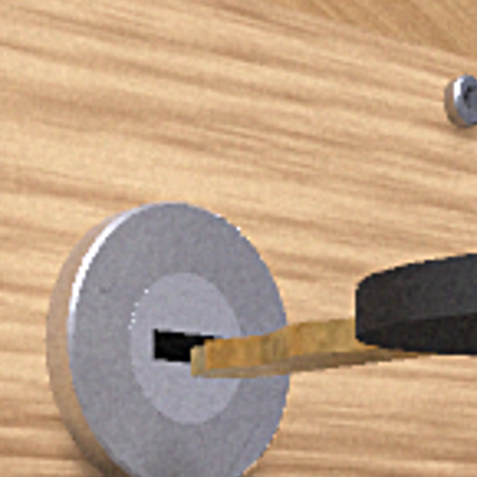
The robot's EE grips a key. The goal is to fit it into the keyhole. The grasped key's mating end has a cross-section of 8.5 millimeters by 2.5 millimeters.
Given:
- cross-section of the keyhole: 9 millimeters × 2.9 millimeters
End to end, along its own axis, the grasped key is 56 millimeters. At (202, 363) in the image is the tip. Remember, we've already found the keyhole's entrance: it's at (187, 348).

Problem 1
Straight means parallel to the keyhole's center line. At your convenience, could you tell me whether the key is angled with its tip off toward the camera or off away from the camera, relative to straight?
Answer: Away
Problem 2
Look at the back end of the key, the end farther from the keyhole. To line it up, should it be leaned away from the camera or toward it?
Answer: Away
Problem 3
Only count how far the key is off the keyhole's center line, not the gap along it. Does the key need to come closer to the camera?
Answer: No.
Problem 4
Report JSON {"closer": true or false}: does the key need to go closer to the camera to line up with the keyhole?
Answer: {"closer": false}
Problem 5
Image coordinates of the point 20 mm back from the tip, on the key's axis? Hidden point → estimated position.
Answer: (345, 342)
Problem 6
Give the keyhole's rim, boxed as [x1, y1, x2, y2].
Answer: [151, 329, 222, 366]
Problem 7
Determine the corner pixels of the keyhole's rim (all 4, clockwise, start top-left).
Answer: (152, 329), (222, 337), (222, 366), (151, 359)
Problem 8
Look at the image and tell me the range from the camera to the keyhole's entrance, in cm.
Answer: 15.2 cm
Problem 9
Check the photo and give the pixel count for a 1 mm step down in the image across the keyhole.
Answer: 10.4
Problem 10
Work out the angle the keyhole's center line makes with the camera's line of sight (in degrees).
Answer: 42
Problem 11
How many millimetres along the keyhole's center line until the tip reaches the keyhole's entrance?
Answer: 8.7 mm
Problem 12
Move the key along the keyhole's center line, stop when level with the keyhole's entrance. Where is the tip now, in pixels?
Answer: (140, 374)
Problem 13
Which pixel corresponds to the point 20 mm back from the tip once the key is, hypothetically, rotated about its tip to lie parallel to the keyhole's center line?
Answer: (375, 333)
